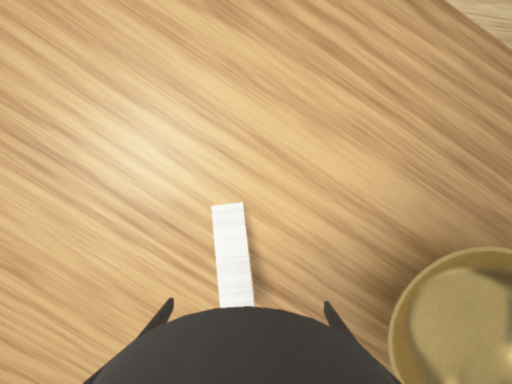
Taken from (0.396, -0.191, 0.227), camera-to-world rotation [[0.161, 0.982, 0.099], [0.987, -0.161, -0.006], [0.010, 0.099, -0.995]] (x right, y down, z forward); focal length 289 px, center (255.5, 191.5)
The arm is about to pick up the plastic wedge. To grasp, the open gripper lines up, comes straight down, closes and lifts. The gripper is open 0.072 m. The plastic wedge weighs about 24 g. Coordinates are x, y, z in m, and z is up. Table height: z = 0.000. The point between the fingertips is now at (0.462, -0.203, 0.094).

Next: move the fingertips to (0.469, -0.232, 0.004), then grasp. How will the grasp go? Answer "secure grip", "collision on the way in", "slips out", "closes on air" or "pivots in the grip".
secure grip

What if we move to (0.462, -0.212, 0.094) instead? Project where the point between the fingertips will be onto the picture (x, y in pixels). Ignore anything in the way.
(230, 308)

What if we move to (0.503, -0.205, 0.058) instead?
(258, 339)

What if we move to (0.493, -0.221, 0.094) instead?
(224, 369)

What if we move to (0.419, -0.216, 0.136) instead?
(185, 247)
